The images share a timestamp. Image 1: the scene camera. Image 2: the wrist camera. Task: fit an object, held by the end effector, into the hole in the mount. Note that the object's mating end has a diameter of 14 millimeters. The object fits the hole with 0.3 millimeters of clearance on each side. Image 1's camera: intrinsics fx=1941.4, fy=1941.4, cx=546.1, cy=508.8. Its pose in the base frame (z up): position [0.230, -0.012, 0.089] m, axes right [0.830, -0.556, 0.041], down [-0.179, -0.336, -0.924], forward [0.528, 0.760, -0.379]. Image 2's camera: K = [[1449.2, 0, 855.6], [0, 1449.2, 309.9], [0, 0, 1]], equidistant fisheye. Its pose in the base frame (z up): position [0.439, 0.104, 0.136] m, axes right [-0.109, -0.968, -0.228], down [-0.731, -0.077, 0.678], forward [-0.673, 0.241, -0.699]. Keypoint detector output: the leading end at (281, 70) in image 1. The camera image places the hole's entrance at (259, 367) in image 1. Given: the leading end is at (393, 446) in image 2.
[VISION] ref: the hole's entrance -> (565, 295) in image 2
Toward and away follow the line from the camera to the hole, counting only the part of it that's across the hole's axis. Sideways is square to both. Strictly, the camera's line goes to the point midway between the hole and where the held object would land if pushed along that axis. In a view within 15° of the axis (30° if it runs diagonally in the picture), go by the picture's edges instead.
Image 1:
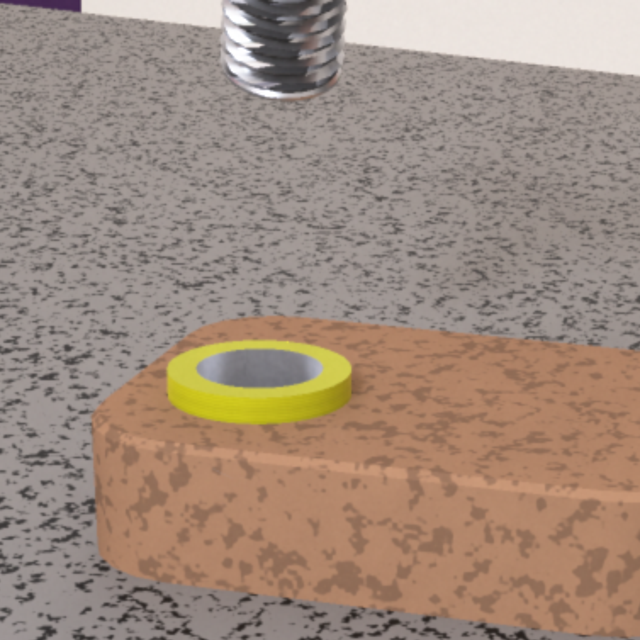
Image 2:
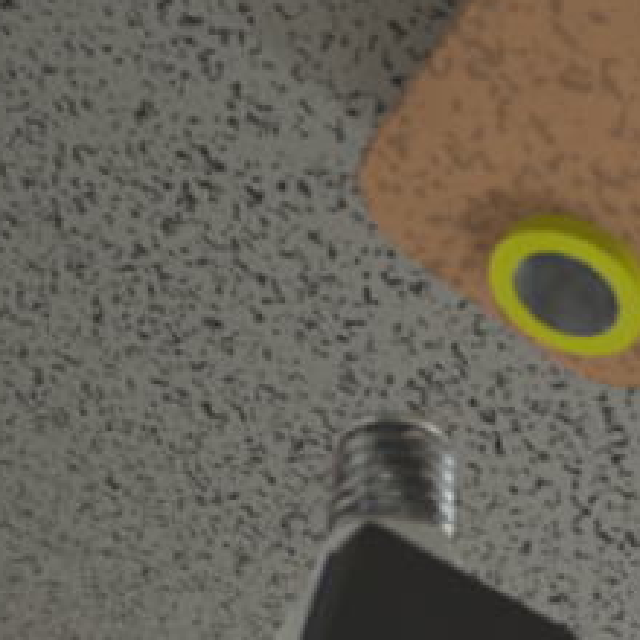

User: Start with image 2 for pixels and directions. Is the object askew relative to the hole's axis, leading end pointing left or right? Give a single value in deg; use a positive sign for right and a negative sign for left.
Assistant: -22

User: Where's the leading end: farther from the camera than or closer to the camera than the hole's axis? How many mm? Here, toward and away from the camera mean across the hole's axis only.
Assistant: 1.3 mm closer

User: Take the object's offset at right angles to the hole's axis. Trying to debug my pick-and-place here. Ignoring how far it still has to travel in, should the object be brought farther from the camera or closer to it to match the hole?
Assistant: Farther

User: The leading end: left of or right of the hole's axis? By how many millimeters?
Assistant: 9.1 mm left

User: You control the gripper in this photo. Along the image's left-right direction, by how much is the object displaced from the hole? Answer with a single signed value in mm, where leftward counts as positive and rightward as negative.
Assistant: +9.1 mm
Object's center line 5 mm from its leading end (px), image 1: (283, 31)
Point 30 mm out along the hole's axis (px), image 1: (255, 107)
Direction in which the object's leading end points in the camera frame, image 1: [-0.13, 0.71, 0.69]
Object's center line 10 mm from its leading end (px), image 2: (390, 522)
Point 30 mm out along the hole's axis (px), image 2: (470, 474)
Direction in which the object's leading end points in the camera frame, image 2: [-0.16, -0.75, 0.65]
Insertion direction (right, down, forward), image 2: [0.23, -0.68, 0.70]
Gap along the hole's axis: 32.6 mm
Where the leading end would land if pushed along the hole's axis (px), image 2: (505, 253)
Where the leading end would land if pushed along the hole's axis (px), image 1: (284, 344)

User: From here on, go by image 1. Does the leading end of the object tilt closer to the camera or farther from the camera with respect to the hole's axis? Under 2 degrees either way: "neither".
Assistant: Farther
